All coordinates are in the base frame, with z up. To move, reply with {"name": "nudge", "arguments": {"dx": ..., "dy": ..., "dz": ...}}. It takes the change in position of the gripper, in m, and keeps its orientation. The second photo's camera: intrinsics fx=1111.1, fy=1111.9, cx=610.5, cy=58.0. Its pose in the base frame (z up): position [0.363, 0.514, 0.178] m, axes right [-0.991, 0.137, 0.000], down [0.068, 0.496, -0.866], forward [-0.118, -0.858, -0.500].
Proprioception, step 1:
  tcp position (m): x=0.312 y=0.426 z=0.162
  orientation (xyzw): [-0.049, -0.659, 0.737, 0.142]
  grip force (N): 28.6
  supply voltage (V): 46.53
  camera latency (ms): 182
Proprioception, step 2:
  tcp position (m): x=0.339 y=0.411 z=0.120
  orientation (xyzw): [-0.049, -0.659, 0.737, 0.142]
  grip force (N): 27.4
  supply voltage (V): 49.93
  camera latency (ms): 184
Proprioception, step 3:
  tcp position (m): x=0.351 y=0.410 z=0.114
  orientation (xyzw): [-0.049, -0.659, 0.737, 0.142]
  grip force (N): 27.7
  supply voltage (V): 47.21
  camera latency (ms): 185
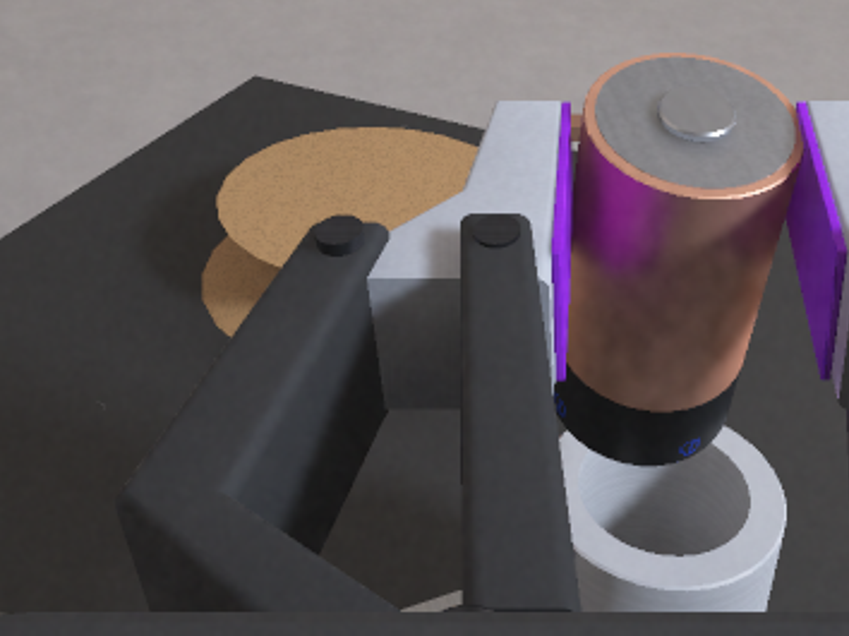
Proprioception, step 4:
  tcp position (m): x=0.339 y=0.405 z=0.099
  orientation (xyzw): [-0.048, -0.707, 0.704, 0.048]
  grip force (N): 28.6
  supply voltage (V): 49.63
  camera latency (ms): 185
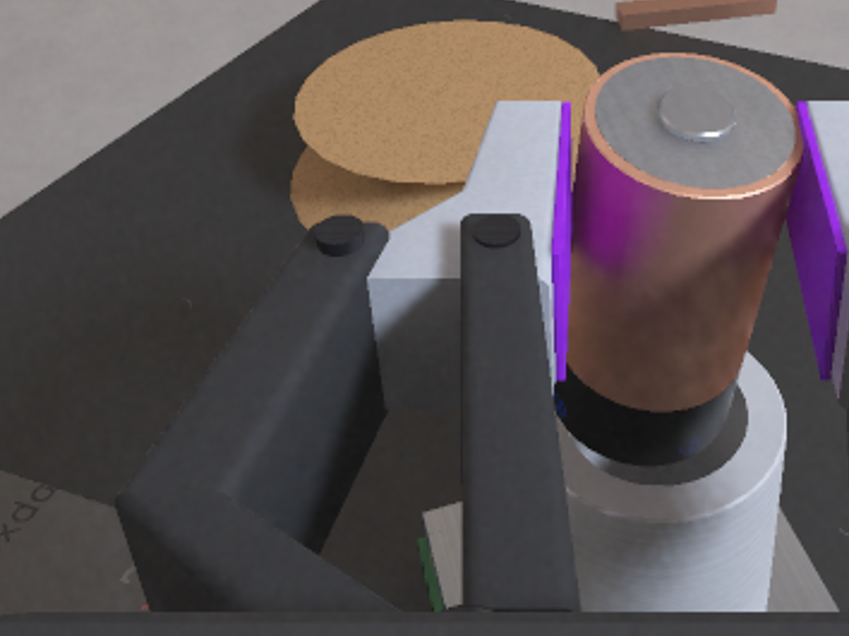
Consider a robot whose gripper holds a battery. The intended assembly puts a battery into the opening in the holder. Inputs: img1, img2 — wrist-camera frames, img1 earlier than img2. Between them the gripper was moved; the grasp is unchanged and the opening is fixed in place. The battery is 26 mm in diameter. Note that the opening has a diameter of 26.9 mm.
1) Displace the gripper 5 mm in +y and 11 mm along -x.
{"name": "nudge", "arguments": {"dx": -0.011, "dy": 0.005, "dz": 0.000}}
